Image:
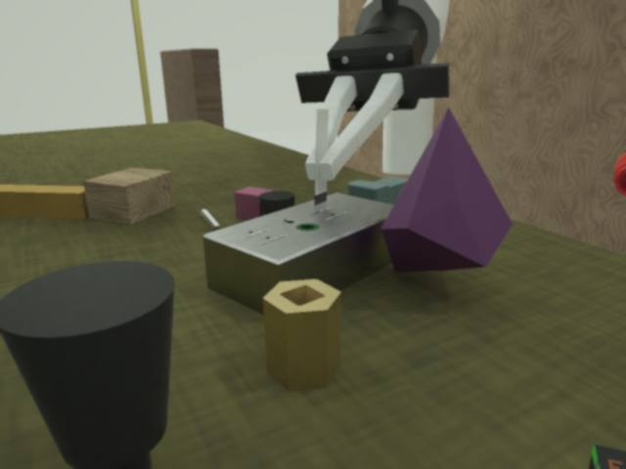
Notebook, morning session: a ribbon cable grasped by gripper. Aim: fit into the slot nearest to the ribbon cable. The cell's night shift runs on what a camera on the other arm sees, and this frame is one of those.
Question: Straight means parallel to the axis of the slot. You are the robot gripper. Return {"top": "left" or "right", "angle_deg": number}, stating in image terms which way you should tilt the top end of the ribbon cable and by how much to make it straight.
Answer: {"top": "left", "angle_deg": 2}

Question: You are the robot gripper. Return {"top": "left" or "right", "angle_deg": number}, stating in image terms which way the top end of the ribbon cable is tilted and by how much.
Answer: {"top": "right", "angle_deg": 2}

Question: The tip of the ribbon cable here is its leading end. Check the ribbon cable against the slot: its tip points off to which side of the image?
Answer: Left

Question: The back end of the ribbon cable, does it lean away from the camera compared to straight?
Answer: Yes

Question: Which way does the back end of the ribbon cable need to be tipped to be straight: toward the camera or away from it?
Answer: The back end needs to be tipped toward the camera.

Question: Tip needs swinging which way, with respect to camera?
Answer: Away from the camera.
